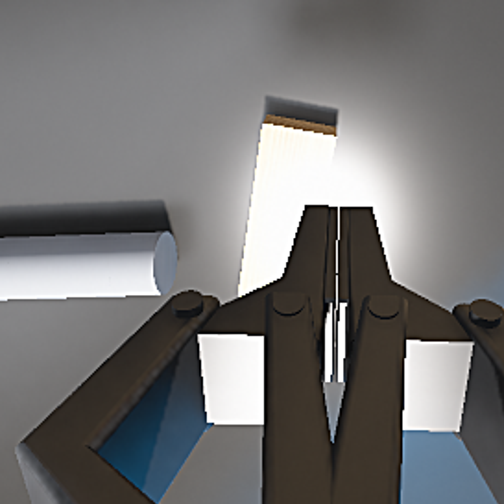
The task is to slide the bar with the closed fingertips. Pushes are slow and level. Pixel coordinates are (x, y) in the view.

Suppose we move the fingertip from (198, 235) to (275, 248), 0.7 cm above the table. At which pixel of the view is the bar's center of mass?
(284, 220)

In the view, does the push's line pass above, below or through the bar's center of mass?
Below it

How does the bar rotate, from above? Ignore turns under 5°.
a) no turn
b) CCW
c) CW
b
